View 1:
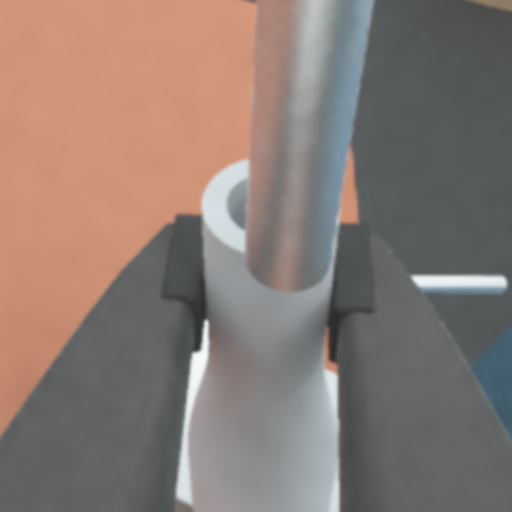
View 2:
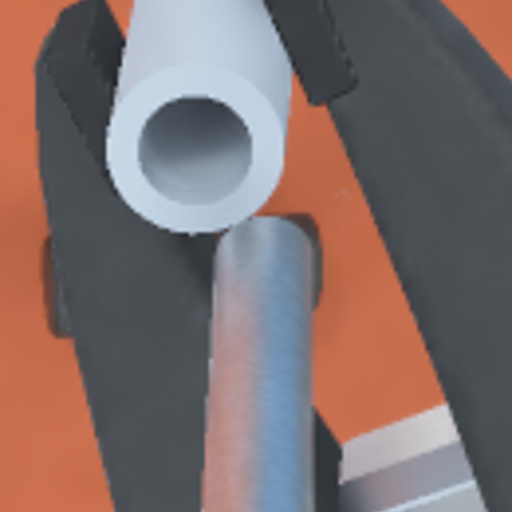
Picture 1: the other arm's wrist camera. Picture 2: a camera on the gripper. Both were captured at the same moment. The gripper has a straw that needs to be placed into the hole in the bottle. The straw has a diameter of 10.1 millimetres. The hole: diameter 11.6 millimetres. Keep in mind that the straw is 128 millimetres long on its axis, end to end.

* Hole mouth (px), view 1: (270, 204)
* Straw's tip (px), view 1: (287, 256)
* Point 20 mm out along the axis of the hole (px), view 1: (274, 84)
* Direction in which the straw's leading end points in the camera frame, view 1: [0.03, 0.70, 0.71]
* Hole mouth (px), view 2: (195, 151)
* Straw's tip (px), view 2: (263, 260)
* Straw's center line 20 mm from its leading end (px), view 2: (260, 383)
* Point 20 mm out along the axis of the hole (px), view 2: (177, 266)
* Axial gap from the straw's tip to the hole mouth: 3.7 mm
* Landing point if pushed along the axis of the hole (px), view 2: (266, 239)
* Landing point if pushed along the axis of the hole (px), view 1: (286, 276)

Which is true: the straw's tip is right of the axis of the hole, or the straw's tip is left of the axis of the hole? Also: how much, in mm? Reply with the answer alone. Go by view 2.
8.3 mm right

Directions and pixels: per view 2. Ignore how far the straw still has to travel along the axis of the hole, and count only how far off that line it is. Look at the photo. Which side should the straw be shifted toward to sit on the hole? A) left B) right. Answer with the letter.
A

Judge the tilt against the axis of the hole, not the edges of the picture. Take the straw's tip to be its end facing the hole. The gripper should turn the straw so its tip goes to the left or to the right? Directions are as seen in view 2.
So the tip goes to the right.

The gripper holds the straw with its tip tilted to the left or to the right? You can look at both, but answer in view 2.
The tip is tilted to the left.

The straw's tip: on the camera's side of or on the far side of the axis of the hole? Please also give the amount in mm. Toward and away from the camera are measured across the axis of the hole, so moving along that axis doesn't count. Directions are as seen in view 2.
8.8 mm to the far side

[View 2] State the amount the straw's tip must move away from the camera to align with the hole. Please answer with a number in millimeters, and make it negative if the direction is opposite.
-8.8

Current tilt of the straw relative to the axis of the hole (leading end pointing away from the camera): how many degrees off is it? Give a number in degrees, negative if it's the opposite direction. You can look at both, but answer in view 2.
-1
